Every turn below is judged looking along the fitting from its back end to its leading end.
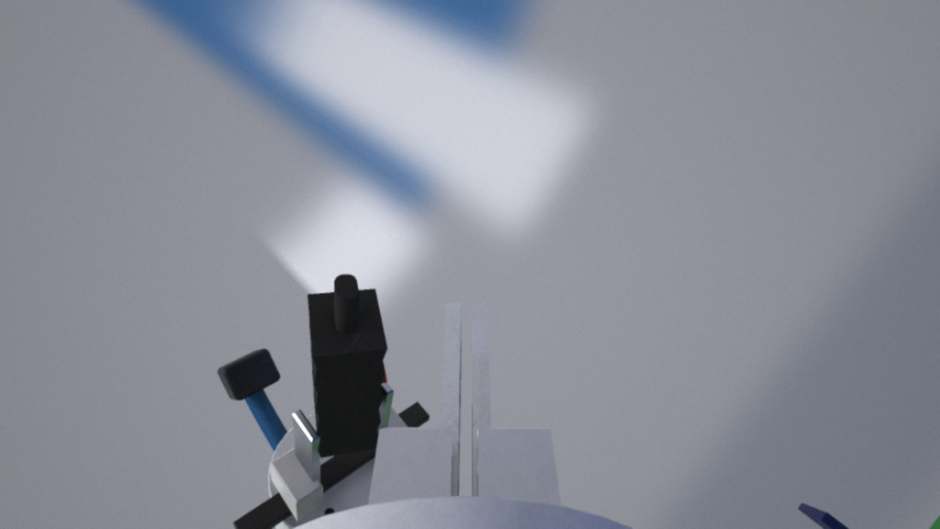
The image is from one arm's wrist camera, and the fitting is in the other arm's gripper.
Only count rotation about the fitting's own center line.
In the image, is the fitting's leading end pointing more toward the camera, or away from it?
Toward
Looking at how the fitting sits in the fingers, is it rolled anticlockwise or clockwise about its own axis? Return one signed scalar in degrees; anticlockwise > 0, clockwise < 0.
26.8
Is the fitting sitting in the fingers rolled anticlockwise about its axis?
Yes
